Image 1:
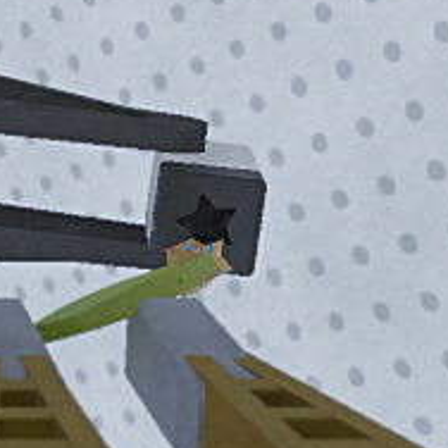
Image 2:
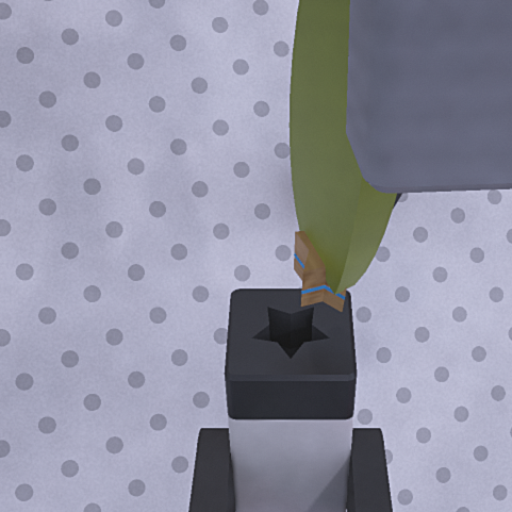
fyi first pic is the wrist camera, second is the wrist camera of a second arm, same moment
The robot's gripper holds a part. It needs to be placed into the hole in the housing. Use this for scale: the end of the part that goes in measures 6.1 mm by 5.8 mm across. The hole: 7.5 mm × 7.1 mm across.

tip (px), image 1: (208, 260)
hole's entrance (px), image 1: (207, 223)
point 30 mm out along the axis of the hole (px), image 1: (224, 287)
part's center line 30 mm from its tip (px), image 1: (98, 311)
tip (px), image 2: (324, 284)
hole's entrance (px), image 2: (290, 329)
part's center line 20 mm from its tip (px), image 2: (339, 170)
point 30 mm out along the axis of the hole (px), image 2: (290, 29)
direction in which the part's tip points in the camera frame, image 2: [-0.01, 0.37, 0.93]
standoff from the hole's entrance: 6 mm
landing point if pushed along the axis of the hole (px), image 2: (323, 327)
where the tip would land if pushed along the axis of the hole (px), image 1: (206, 249)
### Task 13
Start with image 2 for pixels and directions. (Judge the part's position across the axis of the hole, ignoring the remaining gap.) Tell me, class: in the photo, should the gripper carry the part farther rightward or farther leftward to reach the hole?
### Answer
It should carry it farther leftward.
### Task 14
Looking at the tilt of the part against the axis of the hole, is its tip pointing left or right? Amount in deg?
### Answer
left, 1°
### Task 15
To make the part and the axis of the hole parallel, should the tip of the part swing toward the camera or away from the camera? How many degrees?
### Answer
toward, 25°
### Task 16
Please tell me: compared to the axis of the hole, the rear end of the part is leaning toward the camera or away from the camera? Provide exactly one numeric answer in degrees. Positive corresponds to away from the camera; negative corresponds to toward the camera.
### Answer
-25
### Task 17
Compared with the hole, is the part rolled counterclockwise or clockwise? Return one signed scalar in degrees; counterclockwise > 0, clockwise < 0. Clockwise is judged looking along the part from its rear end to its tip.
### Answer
+28
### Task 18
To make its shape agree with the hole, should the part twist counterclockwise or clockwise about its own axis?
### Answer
clockwise
